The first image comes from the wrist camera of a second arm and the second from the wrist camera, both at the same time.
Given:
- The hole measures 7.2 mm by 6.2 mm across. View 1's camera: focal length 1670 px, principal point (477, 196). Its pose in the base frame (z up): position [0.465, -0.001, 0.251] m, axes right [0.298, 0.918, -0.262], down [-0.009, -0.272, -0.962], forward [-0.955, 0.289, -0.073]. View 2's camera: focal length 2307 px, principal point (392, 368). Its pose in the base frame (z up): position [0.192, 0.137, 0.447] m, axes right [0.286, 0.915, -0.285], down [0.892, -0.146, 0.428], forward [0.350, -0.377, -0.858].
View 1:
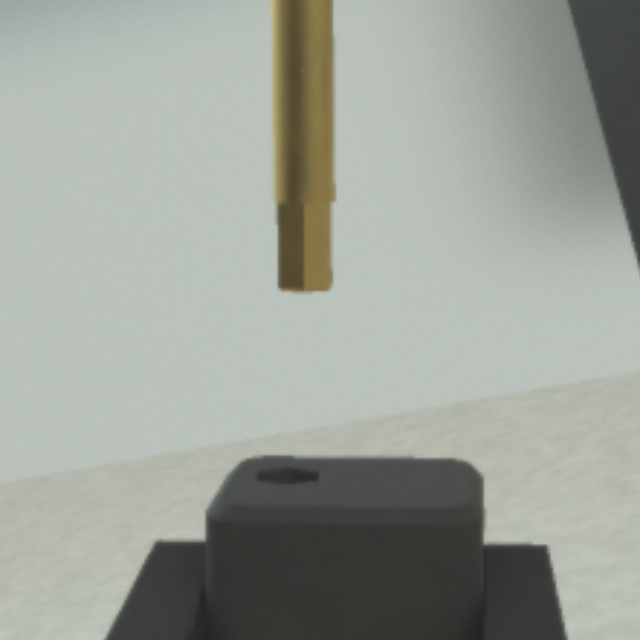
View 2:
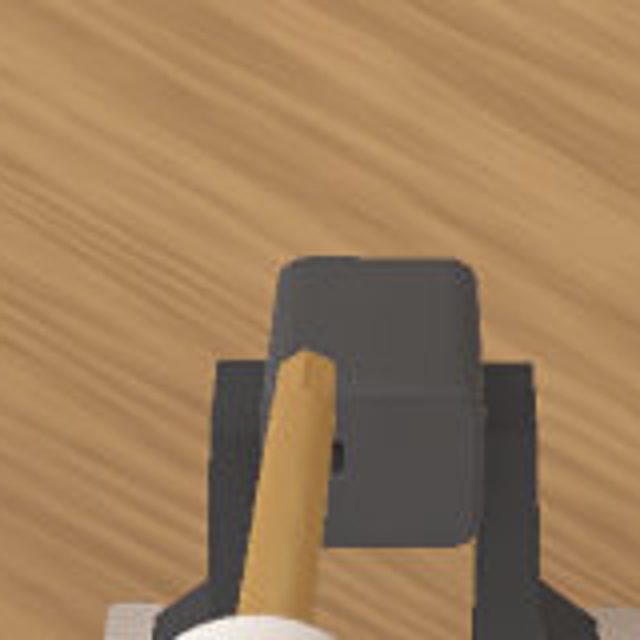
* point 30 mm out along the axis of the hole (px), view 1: (290, 184)
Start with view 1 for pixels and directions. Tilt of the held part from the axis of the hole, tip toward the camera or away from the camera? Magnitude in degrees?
toward, 1 deg
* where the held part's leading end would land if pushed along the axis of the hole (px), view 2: (314, 311)
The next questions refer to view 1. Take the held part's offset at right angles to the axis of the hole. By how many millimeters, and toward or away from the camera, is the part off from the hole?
19.6 mm away from the camera.
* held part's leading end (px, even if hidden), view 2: (308, 375)
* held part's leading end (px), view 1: (305, 289)
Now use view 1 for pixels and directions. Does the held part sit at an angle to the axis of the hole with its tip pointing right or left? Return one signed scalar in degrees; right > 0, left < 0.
1
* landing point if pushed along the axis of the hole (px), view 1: (304, 433)
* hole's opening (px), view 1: (288, 475)
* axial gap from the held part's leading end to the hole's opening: 16.7 mm
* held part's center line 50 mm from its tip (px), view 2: (275, 618)
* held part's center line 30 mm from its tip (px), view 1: (302, 24)
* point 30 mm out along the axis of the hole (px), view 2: (308, 592)
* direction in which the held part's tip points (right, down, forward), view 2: [0.03, -0.44, 0.90]
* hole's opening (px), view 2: (318, 458)
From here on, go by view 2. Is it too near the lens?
Yes
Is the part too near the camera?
Yes
